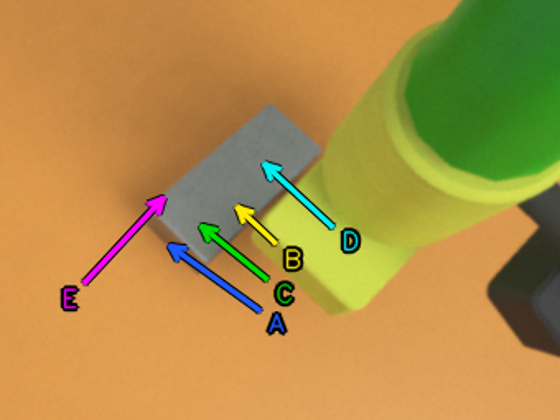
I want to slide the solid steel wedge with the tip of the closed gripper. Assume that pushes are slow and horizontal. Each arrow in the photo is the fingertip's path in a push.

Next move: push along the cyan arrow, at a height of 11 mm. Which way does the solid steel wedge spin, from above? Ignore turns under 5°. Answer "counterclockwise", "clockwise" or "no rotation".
counterclockwise
